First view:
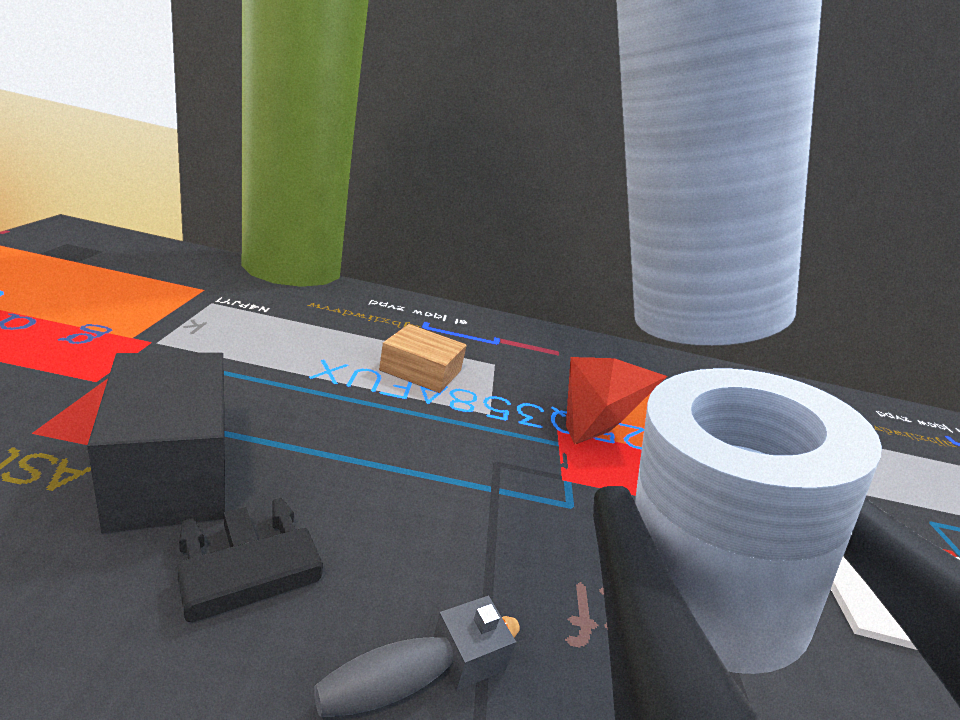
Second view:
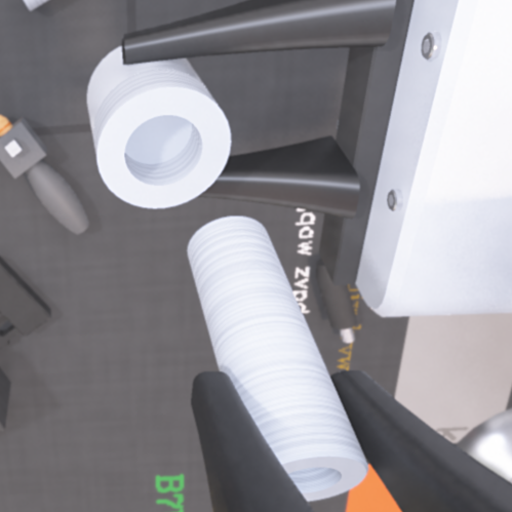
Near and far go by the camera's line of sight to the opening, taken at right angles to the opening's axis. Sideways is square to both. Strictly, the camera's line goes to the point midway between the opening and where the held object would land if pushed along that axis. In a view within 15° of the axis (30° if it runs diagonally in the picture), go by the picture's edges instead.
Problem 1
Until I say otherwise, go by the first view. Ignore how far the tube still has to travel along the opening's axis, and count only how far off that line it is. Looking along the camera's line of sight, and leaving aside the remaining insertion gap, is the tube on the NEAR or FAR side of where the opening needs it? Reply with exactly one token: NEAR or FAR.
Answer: NEAR
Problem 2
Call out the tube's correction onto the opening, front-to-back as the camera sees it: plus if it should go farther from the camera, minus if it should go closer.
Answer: +14 mm
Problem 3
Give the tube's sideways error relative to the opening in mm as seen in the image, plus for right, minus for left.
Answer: -7 mm
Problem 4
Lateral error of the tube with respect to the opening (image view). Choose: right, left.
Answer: Left
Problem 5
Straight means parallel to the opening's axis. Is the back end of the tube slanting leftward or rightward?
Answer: It slants leftward.
